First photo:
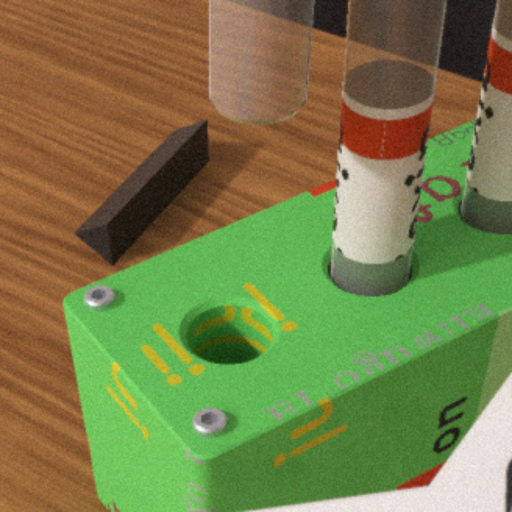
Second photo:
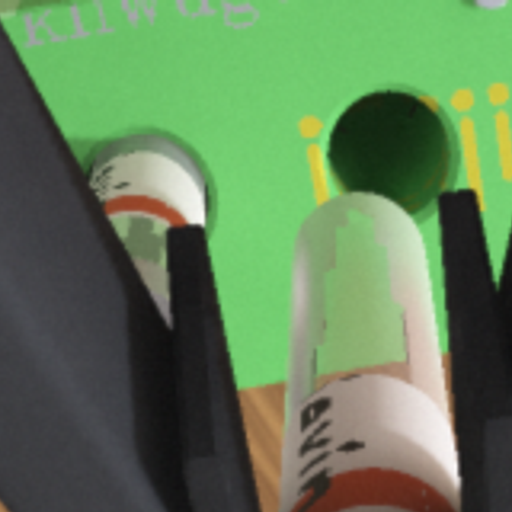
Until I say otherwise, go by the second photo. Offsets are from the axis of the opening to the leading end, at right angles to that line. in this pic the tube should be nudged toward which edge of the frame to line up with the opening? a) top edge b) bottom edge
a

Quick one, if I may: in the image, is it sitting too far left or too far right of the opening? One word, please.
left

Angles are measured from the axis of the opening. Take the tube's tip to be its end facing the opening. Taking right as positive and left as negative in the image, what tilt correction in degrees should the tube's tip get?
-2°

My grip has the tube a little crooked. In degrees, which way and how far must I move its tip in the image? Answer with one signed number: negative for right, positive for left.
2°

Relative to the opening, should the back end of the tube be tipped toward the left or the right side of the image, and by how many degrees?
Toward the right side, 2 degrees
